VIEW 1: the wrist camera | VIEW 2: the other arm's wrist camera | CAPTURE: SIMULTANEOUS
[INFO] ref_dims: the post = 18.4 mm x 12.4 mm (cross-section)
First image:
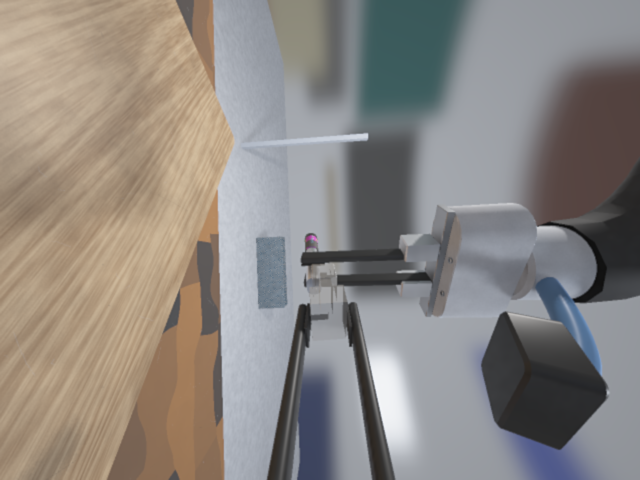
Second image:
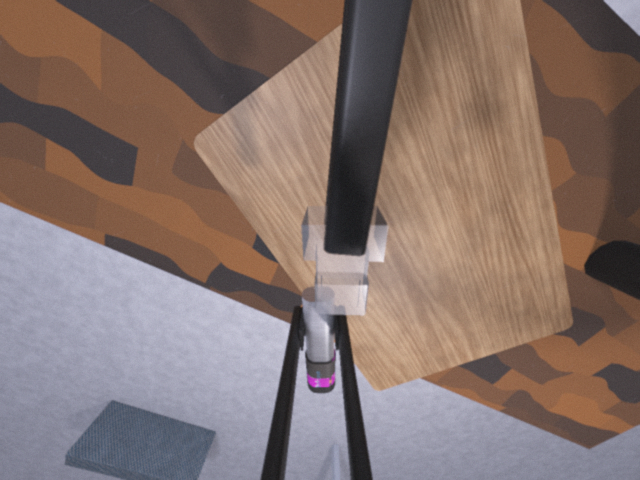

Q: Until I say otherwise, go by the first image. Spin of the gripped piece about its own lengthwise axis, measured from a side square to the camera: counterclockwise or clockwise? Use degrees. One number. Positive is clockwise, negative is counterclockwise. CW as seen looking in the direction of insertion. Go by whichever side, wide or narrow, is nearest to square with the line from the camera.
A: 5
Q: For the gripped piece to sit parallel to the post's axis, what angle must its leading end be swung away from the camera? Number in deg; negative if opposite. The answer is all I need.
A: 0
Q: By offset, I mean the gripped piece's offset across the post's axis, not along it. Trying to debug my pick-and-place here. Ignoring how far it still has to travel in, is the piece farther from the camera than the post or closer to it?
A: Closer
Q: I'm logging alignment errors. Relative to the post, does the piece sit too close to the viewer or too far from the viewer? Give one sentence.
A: It sits too close to the viewer.
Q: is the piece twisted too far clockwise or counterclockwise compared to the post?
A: clockwise
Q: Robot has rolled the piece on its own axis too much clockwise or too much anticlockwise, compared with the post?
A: clockwise
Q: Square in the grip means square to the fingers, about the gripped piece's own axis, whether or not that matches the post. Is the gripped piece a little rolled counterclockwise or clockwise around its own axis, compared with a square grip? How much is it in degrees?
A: clockwise, 2 degrees
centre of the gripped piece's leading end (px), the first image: (323, 276)
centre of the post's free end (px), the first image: (313, 286)
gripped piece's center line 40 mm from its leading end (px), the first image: (327, 313)
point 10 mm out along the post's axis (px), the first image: (314, 294)
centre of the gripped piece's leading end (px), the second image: (340, 301)
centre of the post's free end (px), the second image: (318, 293)
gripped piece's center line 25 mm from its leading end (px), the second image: (341, 260)
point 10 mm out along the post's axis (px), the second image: (317, 279)
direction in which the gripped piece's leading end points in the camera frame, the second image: [0.02, 0.89, 0.46]
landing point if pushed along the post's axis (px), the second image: (339, 304)
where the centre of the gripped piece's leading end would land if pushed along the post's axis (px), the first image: (322, 274)
